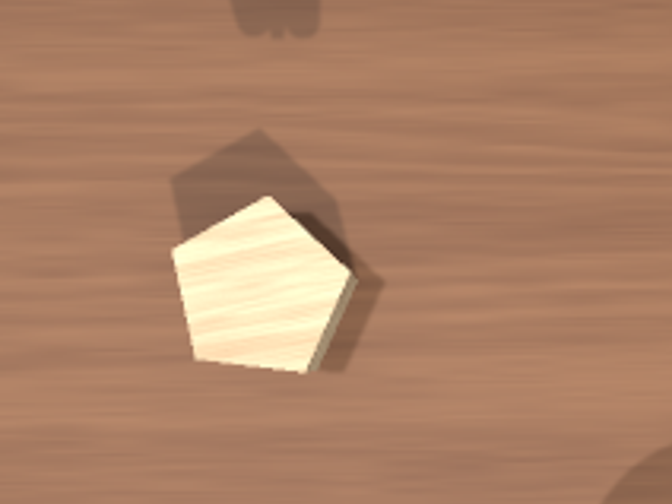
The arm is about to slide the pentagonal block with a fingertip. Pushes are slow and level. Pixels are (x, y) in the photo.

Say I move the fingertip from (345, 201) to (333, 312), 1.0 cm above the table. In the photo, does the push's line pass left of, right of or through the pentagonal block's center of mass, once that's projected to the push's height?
Right of it

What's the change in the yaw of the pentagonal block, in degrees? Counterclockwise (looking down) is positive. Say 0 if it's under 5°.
-37
